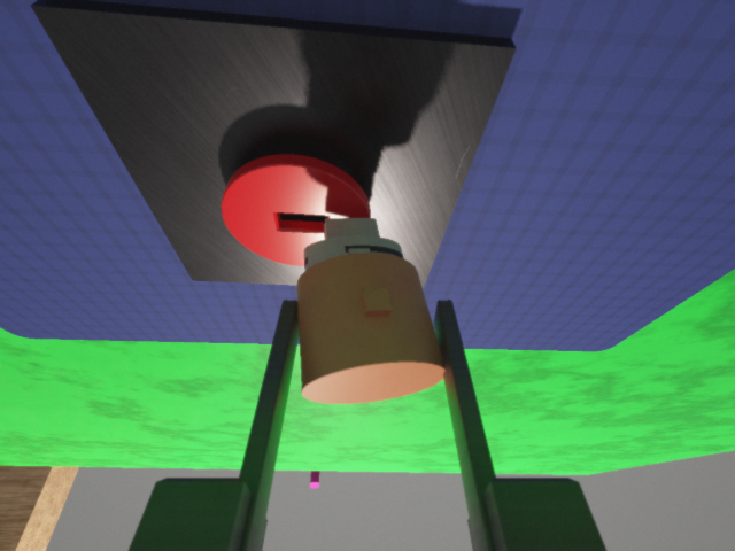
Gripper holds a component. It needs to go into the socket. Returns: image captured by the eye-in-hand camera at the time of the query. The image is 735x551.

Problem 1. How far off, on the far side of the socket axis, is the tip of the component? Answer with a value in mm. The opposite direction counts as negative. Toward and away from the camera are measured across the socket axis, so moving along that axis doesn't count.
-5

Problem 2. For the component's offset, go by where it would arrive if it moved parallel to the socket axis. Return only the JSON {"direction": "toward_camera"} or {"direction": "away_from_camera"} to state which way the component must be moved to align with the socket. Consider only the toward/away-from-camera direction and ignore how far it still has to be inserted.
{"direction": "away_from_camera"}

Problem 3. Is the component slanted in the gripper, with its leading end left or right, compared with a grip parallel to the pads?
Left

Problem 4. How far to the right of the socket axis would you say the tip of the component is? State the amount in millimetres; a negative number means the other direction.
15

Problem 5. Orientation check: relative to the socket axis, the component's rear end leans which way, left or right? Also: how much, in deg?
8° right

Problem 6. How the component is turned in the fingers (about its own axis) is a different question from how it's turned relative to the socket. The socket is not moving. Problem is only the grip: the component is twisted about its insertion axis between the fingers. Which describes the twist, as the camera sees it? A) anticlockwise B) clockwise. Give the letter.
B

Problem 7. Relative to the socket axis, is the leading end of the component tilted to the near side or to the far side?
Far side

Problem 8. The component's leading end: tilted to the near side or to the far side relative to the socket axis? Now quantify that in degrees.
2° to the far side

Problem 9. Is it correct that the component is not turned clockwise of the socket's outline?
No

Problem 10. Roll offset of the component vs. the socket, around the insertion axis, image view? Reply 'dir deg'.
cw 4

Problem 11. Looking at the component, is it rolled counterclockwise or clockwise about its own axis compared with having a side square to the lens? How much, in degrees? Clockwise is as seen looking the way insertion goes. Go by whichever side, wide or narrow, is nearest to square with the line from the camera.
12° clockwise
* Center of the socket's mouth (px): (302, 223)
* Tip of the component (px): (349, 225)
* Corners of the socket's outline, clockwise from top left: (276, 214), (327, 216), (327, 232), (279, 229)
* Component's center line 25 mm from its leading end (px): (360, 289)
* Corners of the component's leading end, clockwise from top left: (326, 218), (374, 217), (371, 232), (324, 233)
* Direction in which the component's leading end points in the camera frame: [-0.15, -0.81, 0.57]
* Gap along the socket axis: 3 mm
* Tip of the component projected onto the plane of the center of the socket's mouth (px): (349, 218)
